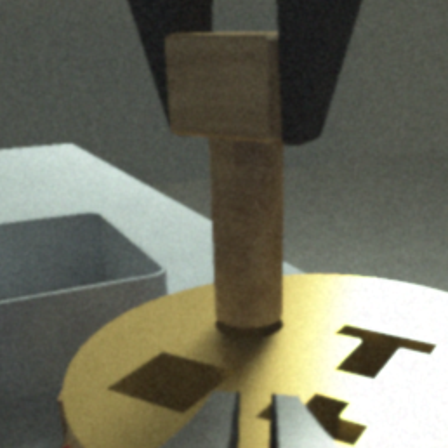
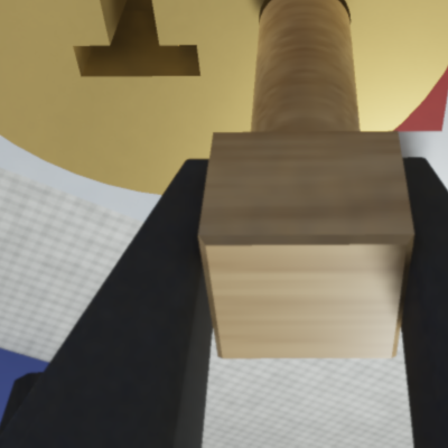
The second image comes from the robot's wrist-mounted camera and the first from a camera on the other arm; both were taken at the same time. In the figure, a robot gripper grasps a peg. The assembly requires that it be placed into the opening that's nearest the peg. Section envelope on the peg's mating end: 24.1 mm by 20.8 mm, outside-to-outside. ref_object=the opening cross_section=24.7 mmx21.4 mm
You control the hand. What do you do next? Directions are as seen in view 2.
It's lined up and straight, so guide it straight in.
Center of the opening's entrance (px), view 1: (249, 323)
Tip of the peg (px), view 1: (248, 313)
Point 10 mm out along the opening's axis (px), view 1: (249, 293)
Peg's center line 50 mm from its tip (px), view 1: (246, 145)
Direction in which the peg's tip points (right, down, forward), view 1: [0.01, 0.90, 0.44]
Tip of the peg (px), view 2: (304, 29)
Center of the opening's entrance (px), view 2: (304, 22)
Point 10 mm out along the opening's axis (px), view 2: (304, 45)
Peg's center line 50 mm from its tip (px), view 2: (305, 178)
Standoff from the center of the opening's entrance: 3.6 mm
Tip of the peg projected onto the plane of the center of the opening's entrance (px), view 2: (304, 21)
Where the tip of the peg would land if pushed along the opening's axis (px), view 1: (249, 324)
